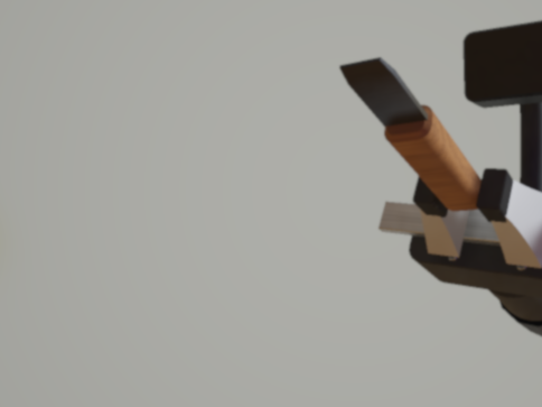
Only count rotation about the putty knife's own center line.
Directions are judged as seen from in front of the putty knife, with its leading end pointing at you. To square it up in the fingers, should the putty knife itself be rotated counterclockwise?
no
